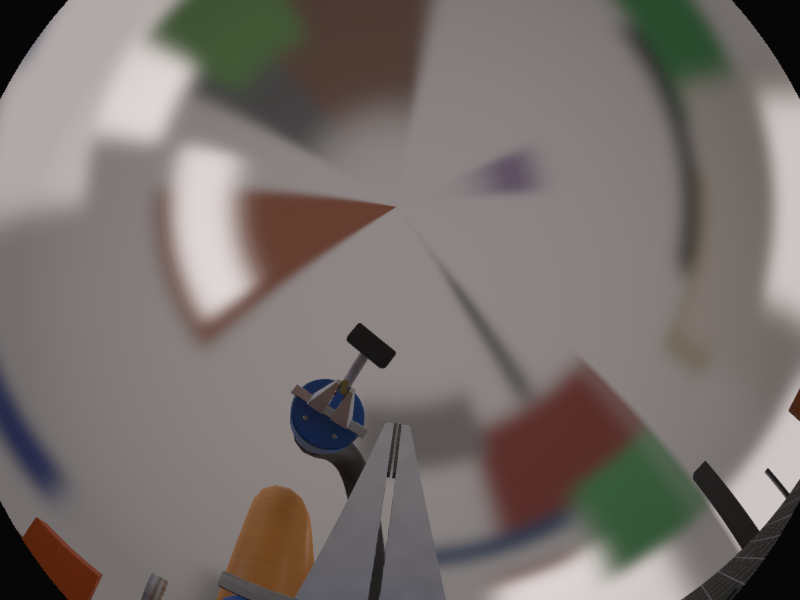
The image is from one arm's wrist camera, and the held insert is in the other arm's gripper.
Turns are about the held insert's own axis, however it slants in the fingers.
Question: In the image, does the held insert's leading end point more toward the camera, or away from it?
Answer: toward
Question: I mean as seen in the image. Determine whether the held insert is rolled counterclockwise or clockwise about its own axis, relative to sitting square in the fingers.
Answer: counterclockwise
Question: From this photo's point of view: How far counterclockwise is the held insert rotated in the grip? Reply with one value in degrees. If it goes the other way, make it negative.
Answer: +18
